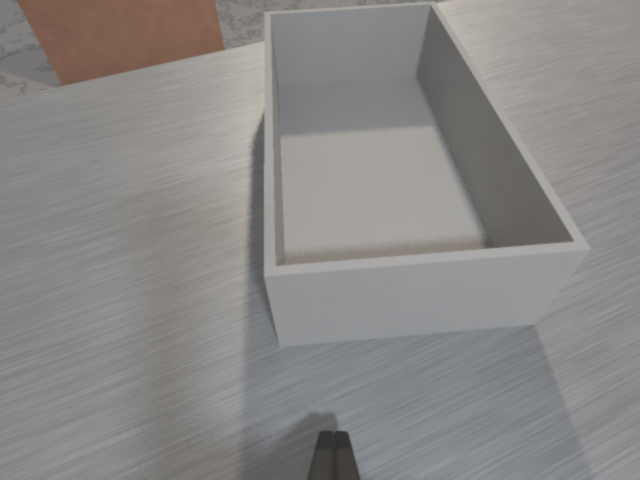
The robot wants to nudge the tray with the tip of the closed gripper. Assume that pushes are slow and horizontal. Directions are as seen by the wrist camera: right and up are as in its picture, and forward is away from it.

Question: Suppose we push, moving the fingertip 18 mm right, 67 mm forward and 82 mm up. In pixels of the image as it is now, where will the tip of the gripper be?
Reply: (365, 214)

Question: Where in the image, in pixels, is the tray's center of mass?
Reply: (372, 149)

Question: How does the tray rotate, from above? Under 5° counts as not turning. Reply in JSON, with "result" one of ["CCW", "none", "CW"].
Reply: {"result": "none"}

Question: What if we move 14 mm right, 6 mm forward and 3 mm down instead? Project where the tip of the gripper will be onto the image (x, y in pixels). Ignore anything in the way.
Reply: (371, 434)

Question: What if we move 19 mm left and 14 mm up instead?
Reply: (279, 394)

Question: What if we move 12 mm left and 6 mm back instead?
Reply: (299, 443)
